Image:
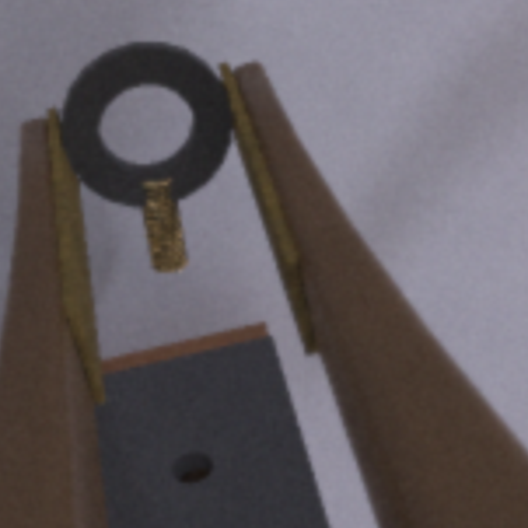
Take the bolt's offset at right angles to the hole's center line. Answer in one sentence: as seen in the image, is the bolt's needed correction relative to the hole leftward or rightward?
Its needed correction is leftward.
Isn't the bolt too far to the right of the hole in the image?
Yes
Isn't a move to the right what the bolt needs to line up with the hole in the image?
No
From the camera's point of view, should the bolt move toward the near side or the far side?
Toward the near side.
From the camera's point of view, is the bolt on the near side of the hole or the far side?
The far side.
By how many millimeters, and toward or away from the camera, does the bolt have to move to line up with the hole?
1.0 mm toward the camera.
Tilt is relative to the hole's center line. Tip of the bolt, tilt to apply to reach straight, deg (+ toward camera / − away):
-7°
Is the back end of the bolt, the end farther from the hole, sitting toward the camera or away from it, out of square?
Away from it
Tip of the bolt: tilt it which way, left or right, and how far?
5° to the right
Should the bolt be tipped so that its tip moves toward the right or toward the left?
Its tip should move toward the right.
